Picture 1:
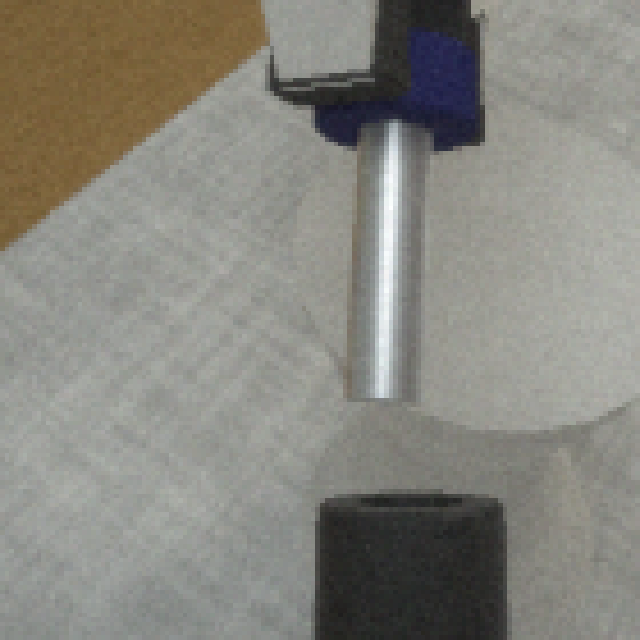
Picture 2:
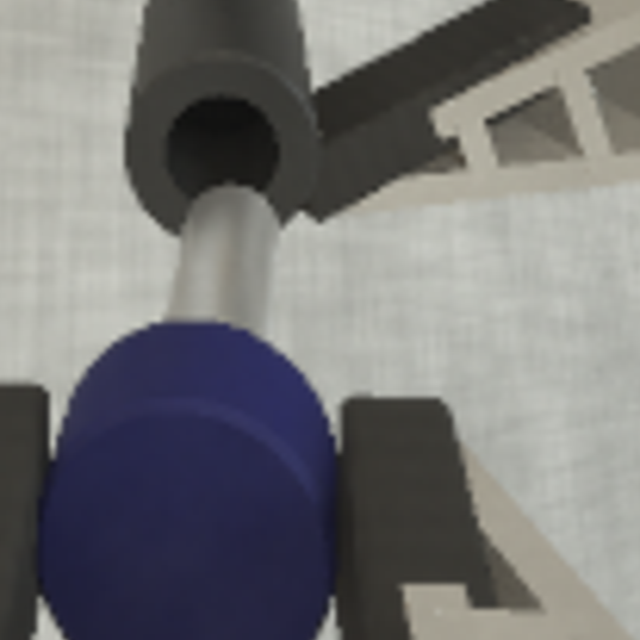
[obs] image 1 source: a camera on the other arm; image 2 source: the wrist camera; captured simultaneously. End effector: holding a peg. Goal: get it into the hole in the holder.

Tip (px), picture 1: [383, 401]
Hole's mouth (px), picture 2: [221, 152]
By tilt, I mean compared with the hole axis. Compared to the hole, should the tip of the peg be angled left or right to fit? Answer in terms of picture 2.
Left.
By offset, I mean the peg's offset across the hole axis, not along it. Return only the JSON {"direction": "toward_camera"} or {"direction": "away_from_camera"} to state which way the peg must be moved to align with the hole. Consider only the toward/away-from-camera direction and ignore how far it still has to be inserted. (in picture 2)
{"direction": "toward_camera"}
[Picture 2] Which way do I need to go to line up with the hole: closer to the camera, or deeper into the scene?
Closer to the camera.
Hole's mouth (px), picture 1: [411, 501]
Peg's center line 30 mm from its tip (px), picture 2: [187, 524]
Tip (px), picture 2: [232, 233]
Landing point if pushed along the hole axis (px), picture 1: [383, 501]
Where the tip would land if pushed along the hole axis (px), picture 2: [231, 180]
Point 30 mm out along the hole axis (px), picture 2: [221, 391]
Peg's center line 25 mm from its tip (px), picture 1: [395, 128]
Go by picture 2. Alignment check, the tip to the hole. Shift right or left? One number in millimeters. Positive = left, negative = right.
+0.8
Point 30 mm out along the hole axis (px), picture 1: [411, 153]
